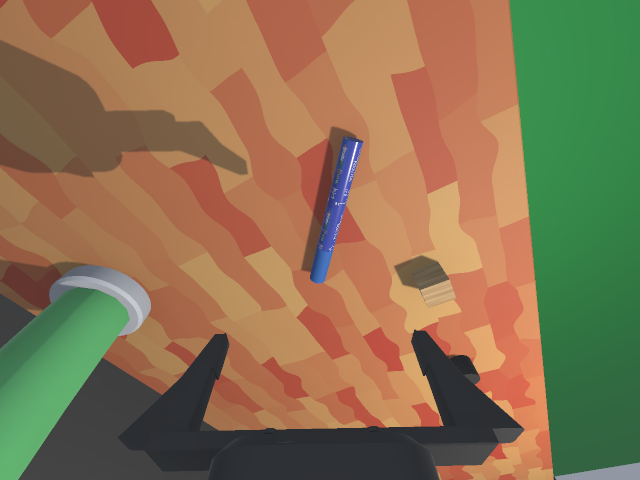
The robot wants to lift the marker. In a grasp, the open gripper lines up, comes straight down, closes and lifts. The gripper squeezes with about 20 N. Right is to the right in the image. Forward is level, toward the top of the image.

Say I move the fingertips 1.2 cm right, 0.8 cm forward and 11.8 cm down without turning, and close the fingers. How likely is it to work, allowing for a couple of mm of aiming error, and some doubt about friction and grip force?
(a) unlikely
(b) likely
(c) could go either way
c

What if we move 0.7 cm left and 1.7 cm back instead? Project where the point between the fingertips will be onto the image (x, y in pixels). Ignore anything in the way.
(308, 356)

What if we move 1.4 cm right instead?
(346, 337)
